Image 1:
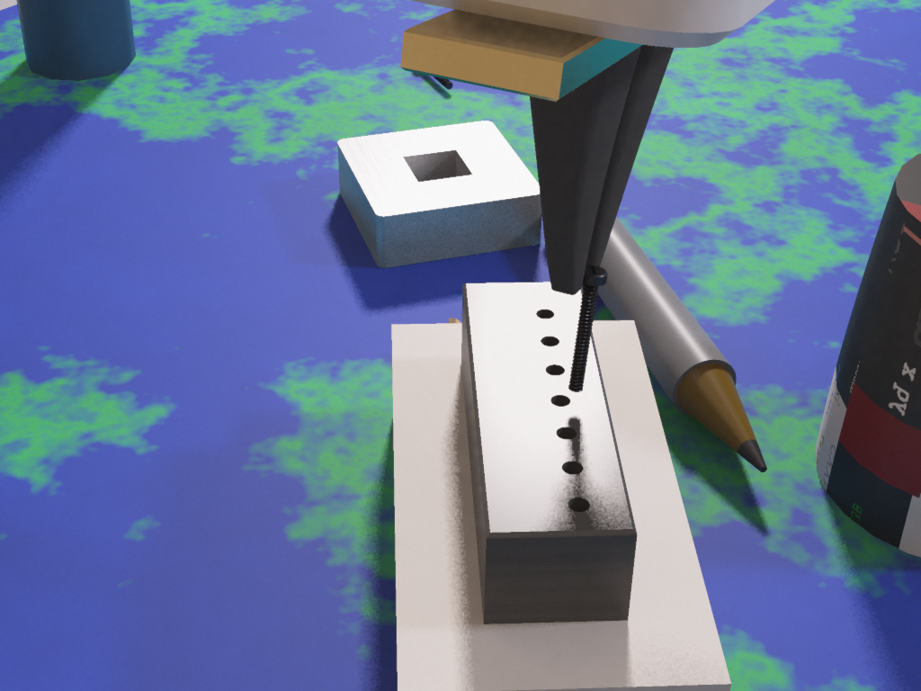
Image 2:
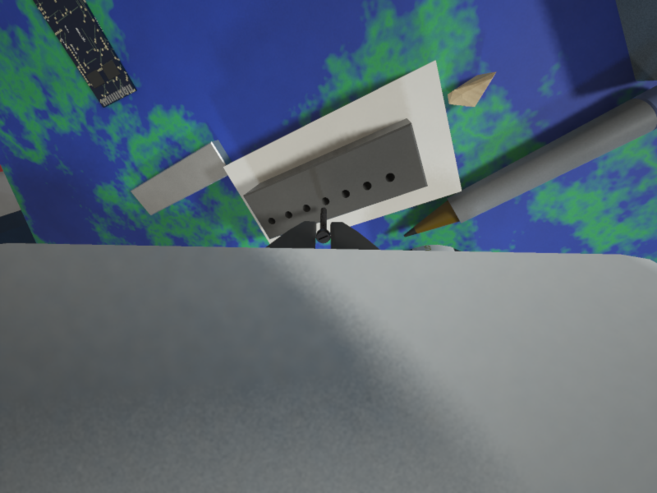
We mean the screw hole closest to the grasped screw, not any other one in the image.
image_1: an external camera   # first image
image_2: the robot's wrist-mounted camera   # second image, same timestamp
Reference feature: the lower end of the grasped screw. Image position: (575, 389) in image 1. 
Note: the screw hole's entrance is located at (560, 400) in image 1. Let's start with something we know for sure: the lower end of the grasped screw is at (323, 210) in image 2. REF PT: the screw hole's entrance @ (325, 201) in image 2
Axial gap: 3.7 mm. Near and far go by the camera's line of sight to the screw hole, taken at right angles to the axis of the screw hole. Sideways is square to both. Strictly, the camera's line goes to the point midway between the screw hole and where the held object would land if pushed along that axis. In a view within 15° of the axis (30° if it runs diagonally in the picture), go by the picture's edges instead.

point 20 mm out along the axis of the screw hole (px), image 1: (565, 317)
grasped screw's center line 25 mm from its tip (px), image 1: (592, 272)
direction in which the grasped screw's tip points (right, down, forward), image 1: [-0.10, 0.90, 0.42]
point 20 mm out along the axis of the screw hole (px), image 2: (316, 218)
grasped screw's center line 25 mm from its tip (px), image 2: (323, 237)
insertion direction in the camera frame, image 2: [0.18, -0.51, 0.84]
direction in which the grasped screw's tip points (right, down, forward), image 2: [-0.01, -0.54, 0.84]
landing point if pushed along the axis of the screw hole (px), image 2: (325, 207)
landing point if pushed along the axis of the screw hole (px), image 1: (574, 404)

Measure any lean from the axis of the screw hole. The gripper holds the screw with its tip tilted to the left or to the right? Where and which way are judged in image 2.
The tip is tilted to the left.

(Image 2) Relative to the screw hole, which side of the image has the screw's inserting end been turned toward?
Left

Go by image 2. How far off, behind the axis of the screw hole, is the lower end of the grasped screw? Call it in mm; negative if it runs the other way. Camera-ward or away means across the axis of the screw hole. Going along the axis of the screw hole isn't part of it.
2.7

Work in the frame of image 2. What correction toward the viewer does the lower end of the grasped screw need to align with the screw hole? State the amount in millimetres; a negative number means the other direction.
2.7

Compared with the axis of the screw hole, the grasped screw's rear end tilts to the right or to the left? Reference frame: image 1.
right

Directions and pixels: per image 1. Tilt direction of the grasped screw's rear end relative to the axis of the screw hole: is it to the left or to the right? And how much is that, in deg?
right, 4 degrees

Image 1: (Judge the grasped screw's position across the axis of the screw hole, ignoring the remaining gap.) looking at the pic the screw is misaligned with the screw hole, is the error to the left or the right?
to the right

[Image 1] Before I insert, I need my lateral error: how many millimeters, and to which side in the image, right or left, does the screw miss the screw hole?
2.8 mm, right

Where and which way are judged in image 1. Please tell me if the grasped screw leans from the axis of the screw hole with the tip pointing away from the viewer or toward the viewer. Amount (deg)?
toward, 10 degrees

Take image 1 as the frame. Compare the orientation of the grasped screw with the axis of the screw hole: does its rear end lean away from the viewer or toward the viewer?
away
